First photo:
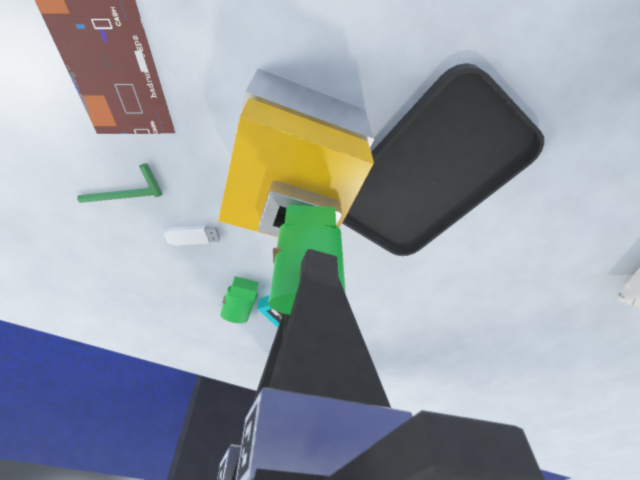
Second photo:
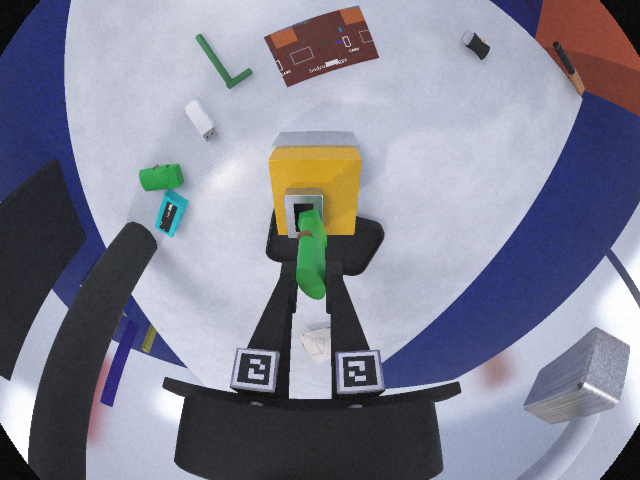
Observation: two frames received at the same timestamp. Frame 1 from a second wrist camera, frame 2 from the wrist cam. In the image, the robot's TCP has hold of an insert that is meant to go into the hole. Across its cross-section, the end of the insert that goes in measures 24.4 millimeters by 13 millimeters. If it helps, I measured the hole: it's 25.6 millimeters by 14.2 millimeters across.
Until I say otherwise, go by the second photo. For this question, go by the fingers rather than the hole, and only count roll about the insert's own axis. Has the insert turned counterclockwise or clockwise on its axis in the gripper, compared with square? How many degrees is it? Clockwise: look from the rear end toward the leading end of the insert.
counterclockwise, 17°
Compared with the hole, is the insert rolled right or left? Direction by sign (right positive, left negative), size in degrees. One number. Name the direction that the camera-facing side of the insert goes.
-17
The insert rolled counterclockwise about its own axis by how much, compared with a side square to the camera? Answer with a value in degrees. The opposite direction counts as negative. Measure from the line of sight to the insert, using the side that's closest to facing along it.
20
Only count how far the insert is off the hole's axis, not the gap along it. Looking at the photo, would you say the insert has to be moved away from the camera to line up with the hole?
No
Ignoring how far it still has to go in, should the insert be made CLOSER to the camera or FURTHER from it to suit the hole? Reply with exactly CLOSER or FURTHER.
CLOSER
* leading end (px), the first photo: (310, 215)
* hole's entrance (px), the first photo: (299, 222)
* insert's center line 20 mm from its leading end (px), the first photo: (310, 240)
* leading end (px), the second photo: (313, 223)
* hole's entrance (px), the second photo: (304, 218)
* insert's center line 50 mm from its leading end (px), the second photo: (311, 274)
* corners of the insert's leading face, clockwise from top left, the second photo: (300, 212), (316, 208), (326, 232), (310, 236)
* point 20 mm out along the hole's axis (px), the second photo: (302, 235)
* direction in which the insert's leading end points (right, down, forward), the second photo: [0.00, -0.66, 0.75]
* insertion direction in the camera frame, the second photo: [0.00, -0.66, 0.75]
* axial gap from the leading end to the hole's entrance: 0 mm
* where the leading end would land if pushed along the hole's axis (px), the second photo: (313, 222)
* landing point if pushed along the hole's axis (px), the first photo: (310, 215)
